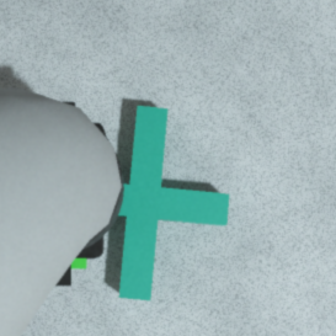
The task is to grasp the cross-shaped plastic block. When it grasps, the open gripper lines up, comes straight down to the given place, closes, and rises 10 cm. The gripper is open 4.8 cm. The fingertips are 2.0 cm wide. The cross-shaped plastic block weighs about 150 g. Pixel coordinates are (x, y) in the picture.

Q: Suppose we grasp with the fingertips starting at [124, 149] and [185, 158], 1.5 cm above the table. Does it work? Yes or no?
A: Yes
